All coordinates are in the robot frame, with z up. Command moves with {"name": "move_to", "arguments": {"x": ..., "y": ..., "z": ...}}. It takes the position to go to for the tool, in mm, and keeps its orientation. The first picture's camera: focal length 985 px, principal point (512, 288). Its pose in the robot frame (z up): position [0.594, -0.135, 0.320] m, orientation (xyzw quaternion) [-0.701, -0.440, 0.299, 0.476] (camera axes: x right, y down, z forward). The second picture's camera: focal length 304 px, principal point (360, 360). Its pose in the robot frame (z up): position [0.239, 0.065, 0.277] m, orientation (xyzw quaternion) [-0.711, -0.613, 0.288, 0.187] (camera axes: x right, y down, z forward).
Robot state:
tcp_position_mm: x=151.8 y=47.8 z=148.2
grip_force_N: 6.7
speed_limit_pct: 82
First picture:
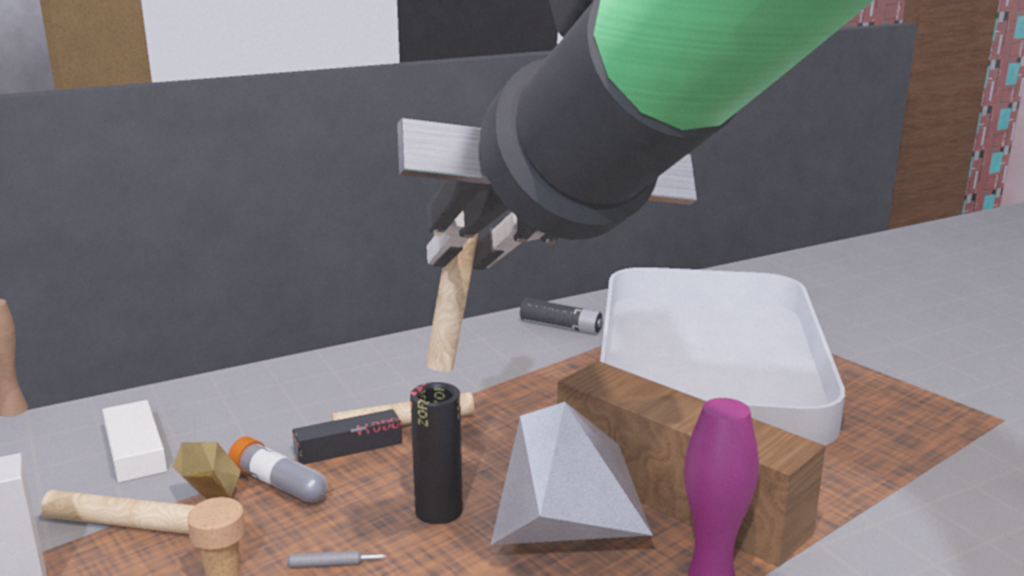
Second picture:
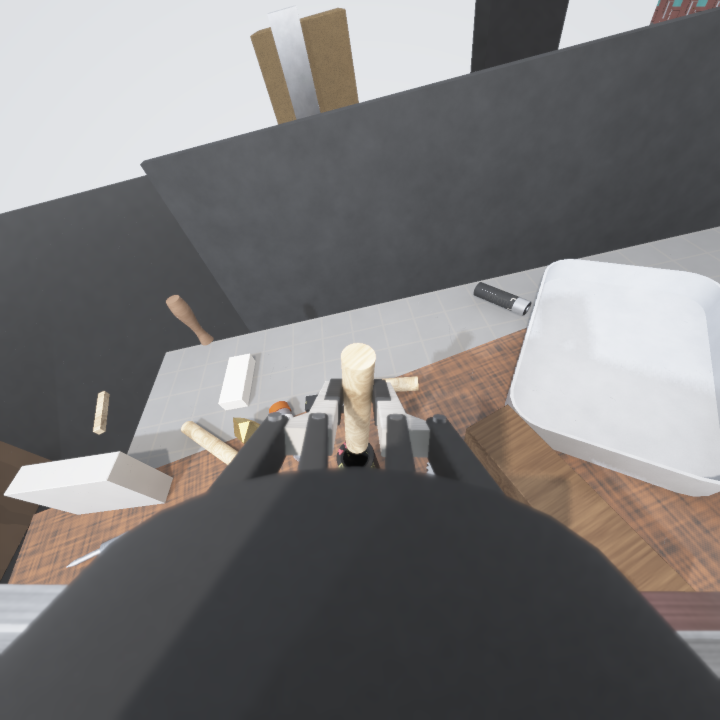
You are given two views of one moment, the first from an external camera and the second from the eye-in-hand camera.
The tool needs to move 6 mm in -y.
{"name": "move_to", "arguments": {"x": 151.8, "y": 41.8, "z": 148.2}}
